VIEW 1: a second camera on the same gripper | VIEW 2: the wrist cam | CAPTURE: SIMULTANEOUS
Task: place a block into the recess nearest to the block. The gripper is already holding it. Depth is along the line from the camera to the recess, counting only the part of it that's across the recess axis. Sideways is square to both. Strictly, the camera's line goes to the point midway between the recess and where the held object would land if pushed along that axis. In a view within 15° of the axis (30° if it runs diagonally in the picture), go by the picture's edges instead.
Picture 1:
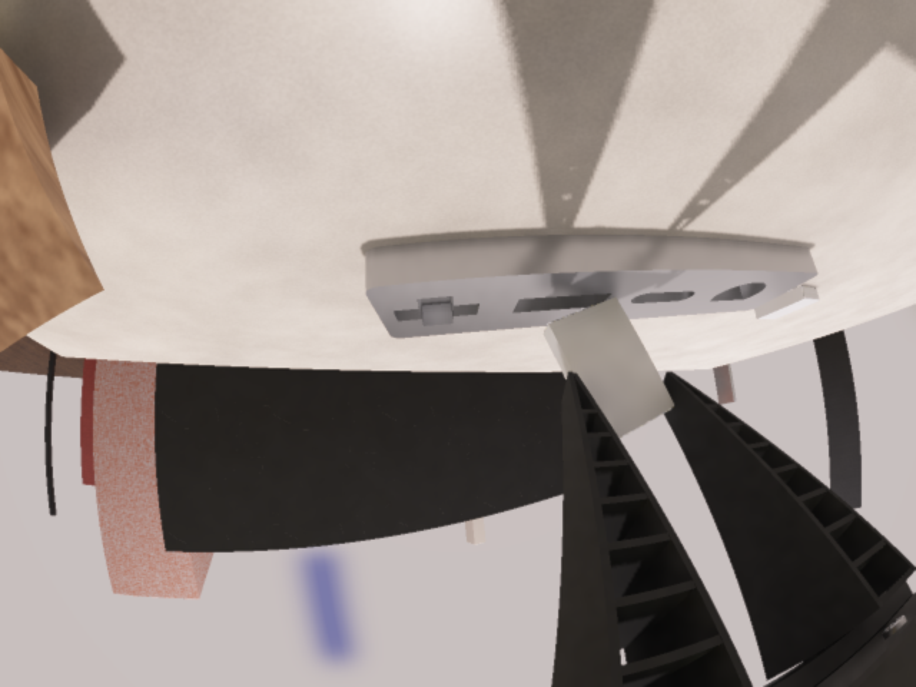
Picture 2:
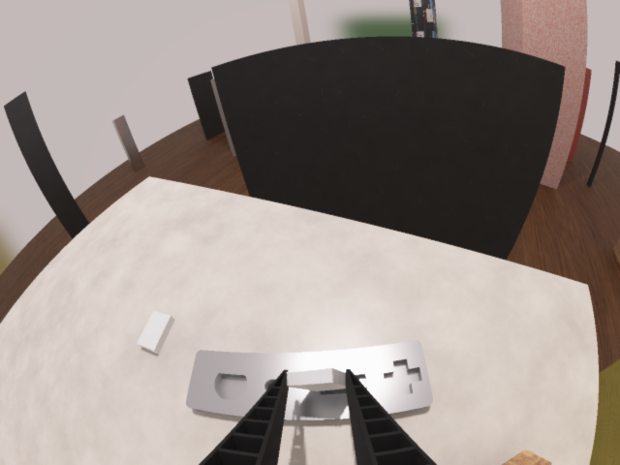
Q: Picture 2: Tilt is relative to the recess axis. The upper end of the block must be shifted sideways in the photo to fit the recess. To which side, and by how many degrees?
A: Right, 17°

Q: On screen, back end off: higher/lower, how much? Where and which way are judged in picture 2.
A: Lower, 7°

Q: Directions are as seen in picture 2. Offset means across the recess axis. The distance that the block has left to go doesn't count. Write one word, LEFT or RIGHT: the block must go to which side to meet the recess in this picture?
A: RIGHT
